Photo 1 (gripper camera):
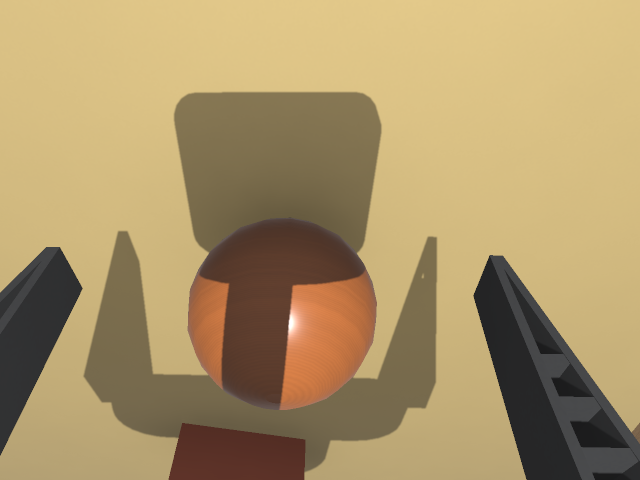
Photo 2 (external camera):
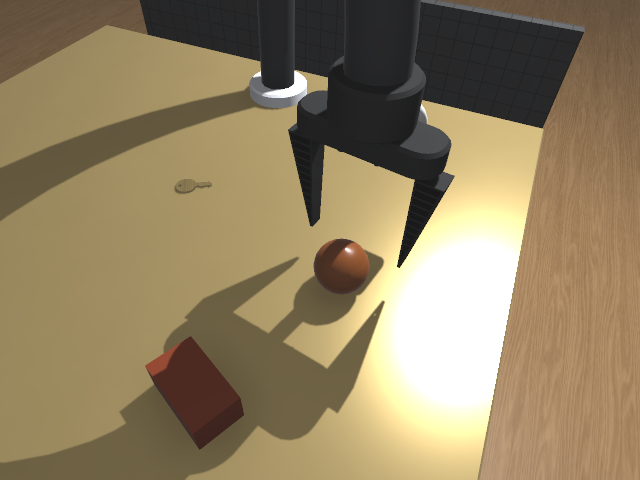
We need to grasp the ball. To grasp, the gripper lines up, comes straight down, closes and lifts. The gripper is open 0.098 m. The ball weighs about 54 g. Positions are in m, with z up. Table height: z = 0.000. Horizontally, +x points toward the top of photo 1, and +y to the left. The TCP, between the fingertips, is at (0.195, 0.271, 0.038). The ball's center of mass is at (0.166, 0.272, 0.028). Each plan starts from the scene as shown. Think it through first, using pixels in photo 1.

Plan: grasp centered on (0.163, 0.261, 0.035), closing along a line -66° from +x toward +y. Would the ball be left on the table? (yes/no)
Open fingertips: (181, 370) and (486, 294)
Their height above the table: 0.035 m
Way in: clear.
The fingers overlap it by 0.021 m from their tips.
Width at the pads: 0.052 m
Once gripped, the pads press on it about 10° from head-on.
Weight: about 54 g
Center of mass: (283, 310), 0.007 m horizontally from the middle of where it's gripped
The pads can hold that.
Answer: no

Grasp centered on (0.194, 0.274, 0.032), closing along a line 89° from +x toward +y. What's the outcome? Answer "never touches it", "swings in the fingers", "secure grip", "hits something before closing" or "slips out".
Open fingertips: (73, 253) and (462, 260)
Their height above the table: 0.032 m
Way in: clear.
The fingers overlap it by 0.014 m from their tips.
They meet a corner or a slope.
That's too steep for friction to hold.
Answer: slips out

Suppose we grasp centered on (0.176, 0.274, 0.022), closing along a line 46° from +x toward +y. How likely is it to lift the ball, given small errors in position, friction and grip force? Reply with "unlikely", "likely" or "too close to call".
Open fingertips: (122, 180) and (383, 341)
Their height above the table: 0.022 m
Way in: clear.
The fingers overlap it by 0.034 m from their tips.
Width at the pads: 0.056 m
Once gripped, the pads press on it head-on.
Weight: about 54 g
Center of mass: (283, 310), 0.005 m horizontally from the middle of where it's gripped
The pads can hold that.
Answer: likely
